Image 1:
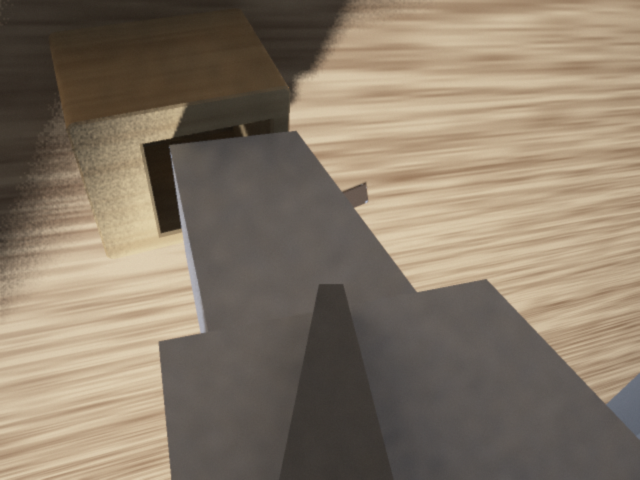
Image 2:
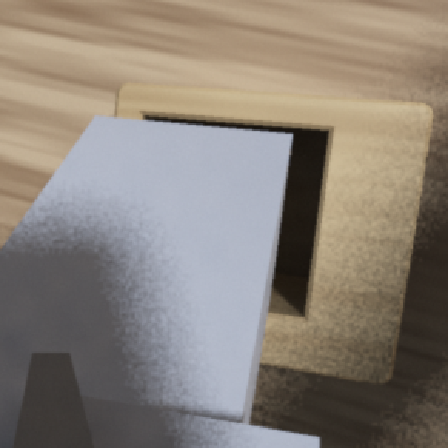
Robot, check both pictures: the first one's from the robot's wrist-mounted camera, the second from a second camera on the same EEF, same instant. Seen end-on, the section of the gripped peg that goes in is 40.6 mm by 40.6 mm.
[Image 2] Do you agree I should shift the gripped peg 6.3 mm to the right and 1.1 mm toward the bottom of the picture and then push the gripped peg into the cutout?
No. Swing the gripped peg's tail end 4 deg to the left and 19 deg toward the top of the picture, pivoting on its tip. Then make that move, and push it straight in.
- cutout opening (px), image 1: (213, 180)
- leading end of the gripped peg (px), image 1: (239, 195)
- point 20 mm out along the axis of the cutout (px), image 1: (230, 221)
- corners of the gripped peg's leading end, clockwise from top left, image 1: (169, 145), (296, 130), (300, 238), (185, 256)
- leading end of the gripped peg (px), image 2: (184, 213)
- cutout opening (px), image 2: (221, 215)
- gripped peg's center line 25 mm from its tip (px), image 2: (163, 268)
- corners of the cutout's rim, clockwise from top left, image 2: (141, 115), (328, 130), (303, 318), (125, 291)
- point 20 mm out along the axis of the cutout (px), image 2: (201, 226)
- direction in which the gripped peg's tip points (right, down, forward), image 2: [0.29, -0.49, 0.82]
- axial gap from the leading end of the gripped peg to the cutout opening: 8.7 mm
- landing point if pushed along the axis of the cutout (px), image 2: (193, 209)
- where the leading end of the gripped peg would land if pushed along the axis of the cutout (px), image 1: (232, 178)
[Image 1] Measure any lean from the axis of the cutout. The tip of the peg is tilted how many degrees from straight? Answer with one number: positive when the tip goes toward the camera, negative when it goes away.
-19°
